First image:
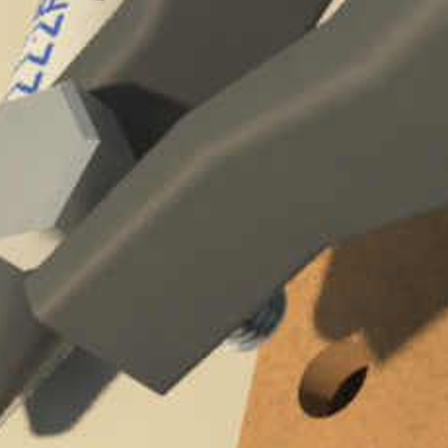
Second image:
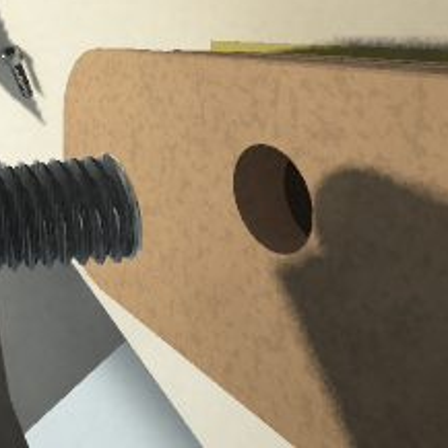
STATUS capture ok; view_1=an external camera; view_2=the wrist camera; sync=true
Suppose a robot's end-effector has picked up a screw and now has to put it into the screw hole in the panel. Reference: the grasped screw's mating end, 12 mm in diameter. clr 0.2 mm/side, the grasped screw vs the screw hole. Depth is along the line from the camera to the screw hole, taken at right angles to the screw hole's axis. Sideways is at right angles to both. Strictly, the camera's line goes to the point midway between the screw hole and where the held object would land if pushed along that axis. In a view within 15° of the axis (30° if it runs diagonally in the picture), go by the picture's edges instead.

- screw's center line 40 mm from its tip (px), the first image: (63, 186)
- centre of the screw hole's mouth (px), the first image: (332, 379)
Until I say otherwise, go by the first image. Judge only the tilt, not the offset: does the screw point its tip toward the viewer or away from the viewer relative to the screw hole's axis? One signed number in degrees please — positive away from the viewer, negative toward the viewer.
11
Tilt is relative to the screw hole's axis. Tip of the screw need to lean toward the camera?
Yes
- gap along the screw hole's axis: 19 mm
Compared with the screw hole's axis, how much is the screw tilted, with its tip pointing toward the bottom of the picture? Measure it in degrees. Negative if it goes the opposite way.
-2
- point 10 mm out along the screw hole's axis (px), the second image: (191, 197)
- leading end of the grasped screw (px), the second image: (121, 204)
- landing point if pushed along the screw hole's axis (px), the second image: (270, 204)
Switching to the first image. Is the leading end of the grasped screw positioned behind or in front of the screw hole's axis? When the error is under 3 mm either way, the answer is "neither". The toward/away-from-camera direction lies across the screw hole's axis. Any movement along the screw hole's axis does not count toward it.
neither
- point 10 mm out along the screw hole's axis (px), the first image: (287, 345)
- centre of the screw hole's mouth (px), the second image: (269, 197)
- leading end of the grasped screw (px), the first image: (251, 313)
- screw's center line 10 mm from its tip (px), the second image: (34, 213)
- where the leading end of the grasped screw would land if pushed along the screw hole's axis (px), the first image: (336, 377)
